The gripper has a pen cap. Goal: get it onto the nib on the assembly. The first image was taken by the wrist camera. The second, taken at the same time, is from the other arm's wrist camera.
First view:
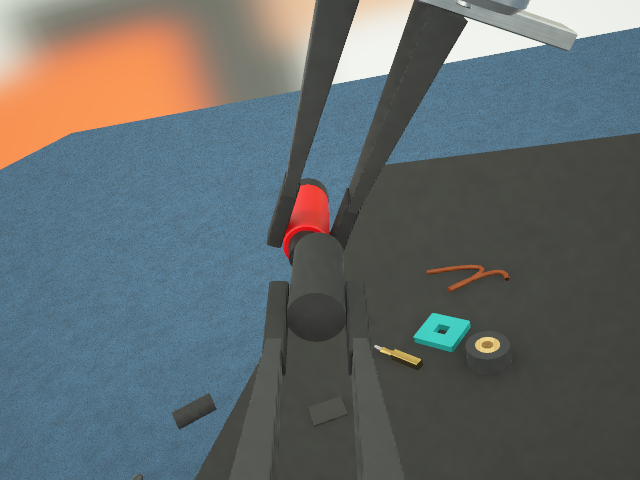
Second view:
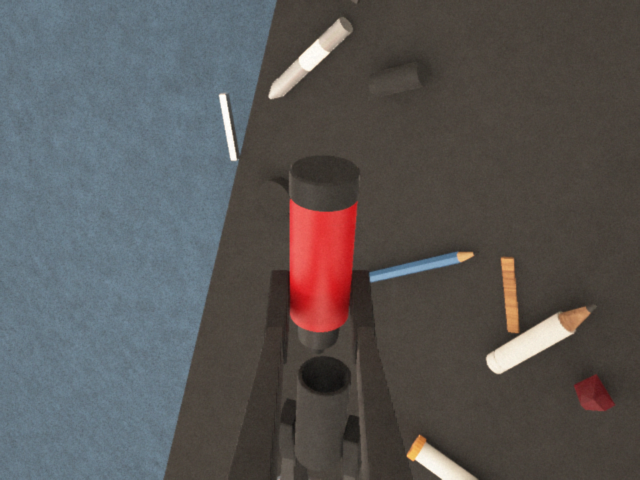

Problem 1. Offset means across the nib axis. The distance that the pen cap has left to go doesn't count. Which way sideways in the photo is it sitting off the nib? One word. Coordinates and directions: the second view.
right
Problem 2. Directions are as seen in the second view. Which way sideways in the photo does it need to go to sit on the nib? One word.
left
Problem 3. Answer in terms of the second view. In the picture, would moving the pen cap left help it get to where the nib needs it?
Yes
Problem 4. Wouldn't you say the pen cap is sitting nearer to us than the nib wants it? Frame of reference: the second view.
Yes
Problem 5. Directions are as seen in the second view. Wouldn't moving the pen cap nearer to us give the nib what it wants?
No
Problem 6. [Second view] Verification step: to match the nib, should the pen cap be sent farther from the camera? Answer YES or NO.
YES
